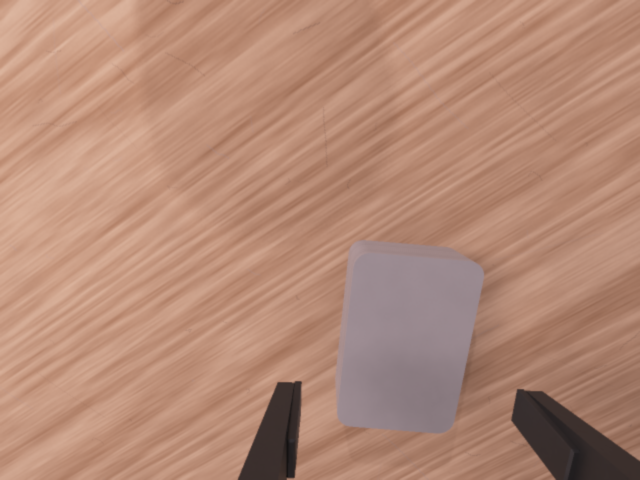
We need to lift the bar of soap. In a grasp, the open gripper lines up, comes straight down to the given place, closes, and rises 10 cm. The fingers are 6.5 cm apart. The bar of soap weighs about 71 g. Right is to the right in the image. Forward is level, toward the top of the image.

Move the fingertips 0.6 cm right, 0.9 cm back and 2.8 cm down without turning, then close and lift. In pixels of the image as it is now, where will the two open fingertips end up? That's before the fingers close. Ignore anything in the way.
(320, 366) and (482, 372)

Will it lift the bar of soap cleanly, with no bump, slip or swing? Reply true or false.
false

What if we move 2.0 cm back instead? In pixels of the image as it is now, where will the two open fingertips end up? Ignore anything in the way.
(301, 450) and (504, 457)

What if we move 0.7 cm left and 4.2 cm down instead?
(292, 329) and (440, 334)

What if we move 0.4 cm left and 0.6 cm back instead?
(289, 414) and (497, 421)

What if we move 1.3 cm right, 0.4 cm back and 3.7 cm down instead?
(337, 342) and (490, 347)

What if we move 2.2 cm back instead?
(302, 456) and (503, 464)
